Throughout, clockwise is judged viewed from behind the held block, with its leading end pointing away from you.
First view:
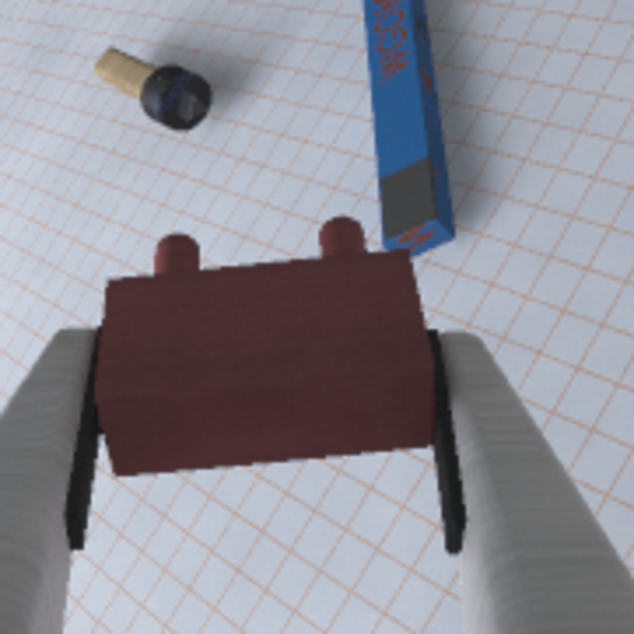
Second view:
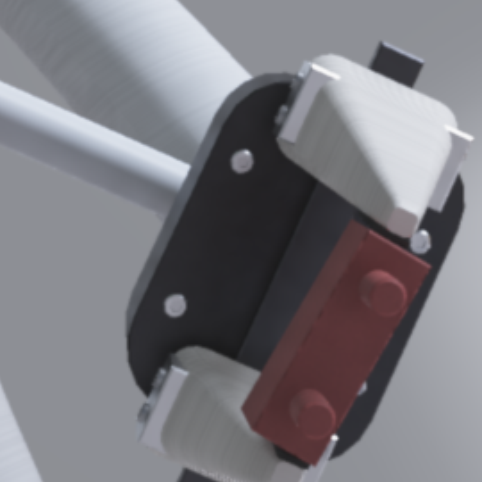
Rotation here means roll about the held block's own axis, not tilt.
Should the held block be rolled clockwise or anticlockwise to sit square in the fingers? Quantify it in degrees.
Clockwise, 6°

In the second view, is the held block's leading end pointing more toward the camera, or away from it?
Toward
